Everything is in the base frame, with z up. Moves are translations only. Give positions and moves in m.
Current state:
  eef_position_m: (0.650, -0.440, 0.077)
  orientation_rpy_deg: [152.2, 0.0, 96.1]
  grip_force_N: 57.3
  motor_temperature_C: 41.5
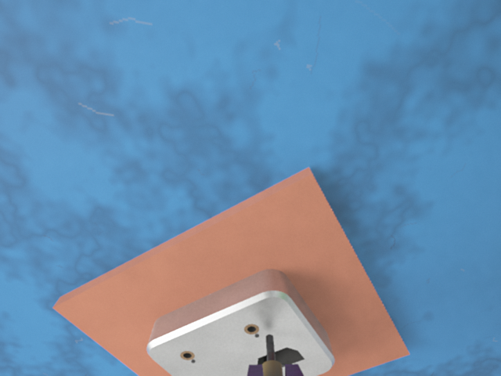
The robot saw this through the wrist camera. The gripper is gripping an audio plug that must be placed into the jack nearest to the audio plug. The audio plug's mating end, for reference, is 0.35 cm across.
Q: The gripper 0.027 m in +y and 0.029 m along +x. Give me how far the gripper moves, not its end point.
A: (0.029, 0.027, 0.000)
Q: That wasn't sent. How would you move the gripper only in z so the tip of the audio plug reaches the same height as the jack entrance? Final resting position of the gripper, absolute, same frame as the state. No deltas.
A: (0.650, -0.440, 0.075)
